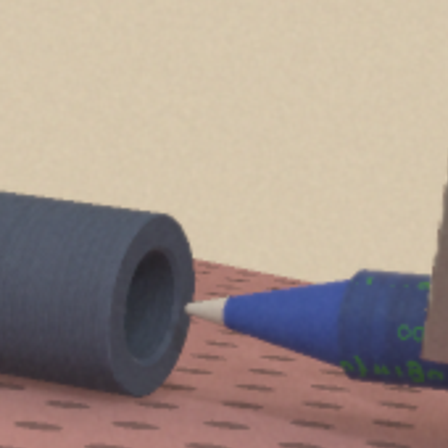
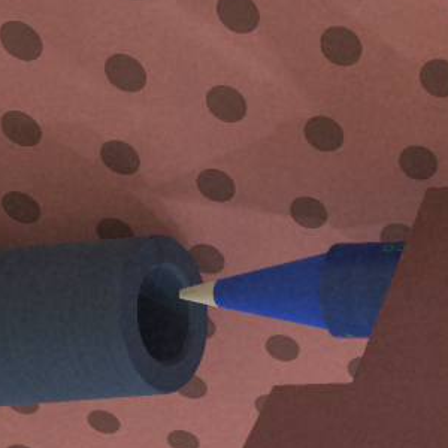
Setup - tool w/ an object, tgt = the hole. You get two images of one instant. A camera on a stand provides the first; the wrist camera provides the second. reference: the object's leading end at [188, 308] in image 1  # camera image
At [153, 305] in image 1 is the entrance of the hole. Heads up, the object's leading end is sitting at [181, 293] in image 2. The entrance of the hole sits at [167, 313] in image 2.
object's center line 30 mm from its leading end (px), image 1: [352, 324]
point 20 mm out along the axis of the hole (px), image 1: [262, 323]
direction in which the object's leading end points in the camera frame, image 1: [-0.87, -0.06, 0.48]
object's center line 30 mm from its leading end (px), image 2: [332, 290]
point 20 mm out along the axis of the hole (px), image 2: [267, 305]
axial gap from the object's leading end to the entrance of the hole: 4.4 mm
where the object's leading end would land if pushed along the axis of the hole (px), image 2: [159, 295]
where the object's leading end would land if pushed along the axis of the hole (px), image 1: [165, 305]
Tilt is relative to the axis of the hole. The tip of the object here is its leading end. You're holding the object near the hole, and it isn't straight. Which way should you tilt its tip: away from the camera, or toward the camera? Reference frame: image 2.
toward
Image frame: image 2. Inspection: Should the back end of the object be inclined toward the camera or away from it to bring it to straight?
The back end should be inclined 2° away from the camera.
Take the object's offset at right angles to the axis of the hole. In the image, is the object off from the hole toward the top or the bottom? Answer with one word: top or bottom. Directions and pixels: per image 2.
top
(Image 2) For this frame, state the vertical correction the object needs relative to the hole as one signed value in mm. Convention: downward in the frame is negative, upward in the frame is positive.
-3.6 mm
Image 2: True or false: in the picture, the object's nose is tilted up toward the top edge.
True
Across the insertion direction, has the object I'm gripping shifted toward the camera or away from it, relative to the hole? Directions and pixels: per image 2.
It has shifted toward the camera.
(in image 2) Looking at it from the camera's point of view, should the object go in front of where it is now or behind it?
behind
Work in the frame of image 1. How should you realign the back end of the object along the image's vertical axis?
Tilt it down
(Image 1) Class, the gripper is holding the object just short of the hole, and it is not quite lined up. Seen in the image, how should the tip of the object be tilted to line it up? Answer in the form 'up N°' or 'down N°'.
up 3°
